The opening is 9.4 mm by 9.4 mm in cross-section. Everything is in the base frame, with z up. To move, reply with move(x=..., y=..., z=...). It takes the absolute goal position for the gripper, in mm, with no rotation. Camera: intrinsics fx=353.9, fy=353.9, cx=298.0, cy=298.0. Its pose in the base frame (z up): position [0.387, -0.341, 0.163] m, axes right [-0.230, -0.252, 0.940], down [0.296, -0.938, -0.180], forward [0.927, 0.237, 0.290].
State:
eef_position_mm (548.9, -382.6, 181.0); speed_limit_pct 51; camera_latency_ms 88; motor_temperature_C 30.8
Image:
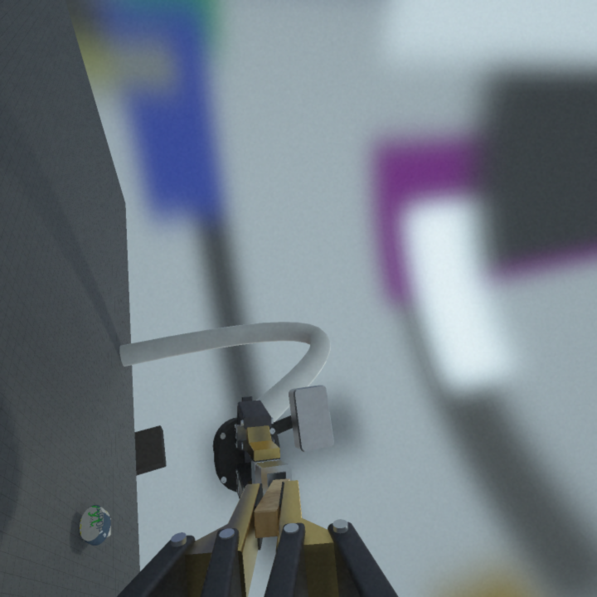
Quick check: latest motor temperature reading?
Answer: 30.8 C
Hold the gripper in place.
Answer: move(x=548.9, y=-382.6, z=181.0)
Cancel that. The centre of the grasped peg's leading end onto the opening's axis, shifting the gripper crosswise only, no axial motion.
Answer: move(x=548.9, y=-382.1, z=181.1)
